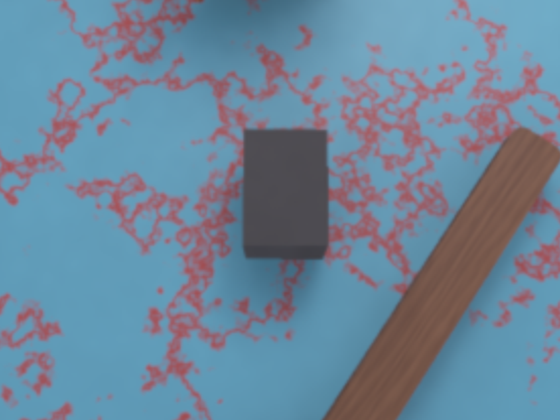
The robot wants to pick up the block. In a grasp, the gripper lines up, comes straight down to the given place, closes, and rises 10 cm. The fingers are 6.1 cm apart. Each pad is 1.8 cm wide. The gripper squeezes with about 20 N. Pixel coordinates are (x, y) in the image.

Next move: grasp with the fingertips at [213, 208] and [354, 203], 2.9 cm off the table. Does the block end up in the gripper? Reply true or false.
true
